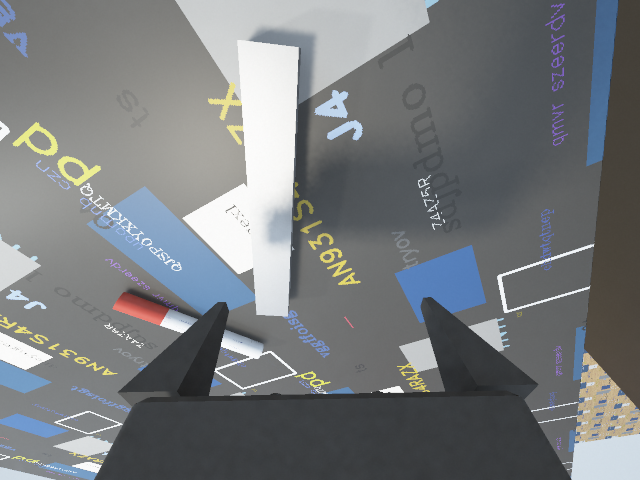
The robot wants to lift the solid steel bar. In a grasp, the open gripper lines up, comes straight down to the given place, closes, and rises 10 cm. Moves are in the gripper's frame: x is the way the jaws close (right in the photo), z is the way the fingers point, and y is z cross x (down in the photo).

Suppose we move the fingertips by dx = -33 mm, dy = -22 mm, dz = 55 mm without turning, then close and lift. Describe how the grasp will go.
It's held firmly, and lifts cleanly.

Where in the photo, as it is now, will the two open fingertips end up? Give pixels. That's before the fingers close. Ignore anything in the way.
[194, 222] and [353, 218]

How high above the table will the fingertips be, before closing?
12 mm

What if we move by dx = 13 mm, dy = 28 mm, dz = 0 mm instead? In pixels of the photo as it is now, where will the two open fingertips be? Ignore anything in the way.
[259, 335] and [433, 331]

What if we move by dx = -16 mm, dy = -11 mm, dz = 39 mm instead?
[216, 249] and [381, 245]

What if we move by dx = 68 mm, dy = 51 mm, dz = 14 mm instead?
[344, 335] and [496, 332]

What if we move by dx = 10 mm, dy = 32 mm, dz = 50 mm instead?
[267, 282] and [406, 279]

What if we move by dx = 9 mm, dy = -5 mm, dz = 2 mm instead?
[242, 297] and [438, 293]

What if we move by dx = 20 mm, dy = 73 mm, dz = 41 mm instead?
[284, 323] and [411, 320]

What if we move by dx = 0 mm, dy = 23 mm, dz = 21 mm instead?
[244, 303] and [404, 300]

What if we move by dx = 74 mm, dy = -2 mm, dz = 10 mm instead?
[357, 287] and [544, 283]
